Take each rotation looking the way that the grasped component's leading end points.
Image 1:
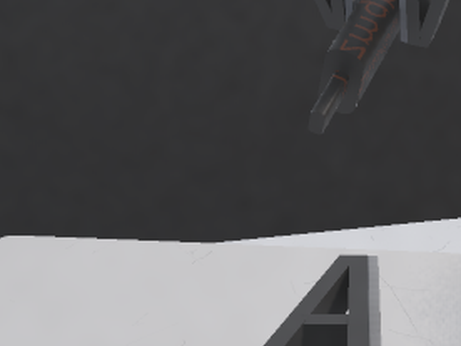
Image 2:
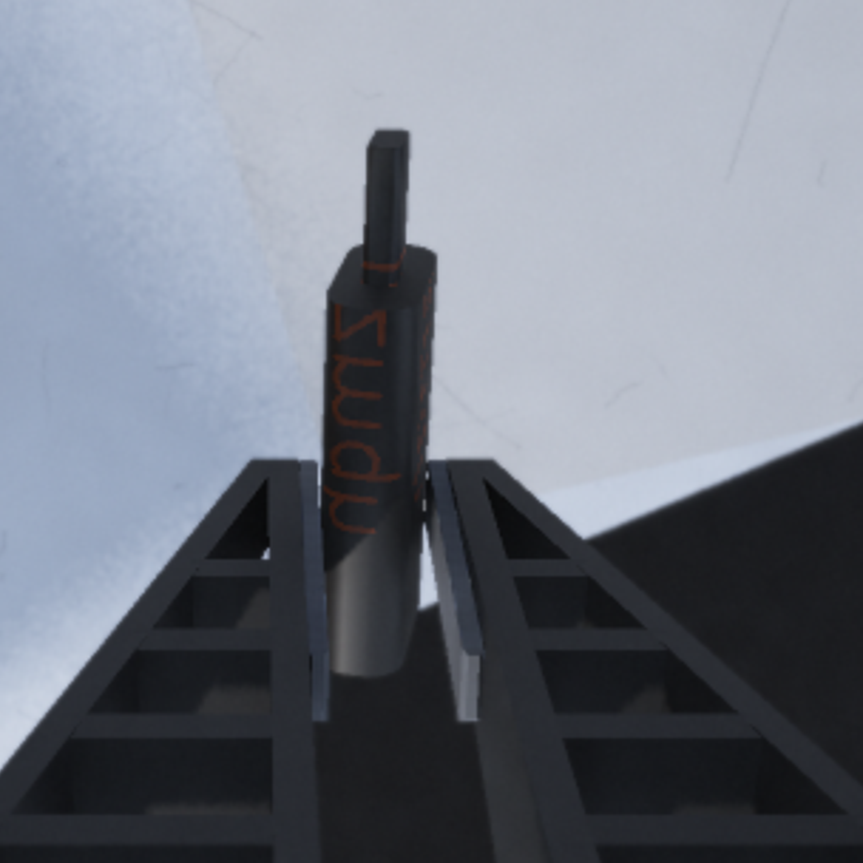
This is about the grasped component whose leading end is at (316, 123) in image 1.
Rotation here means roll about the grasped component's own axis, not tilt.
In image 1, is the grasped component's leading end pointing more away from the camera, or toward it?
Toward
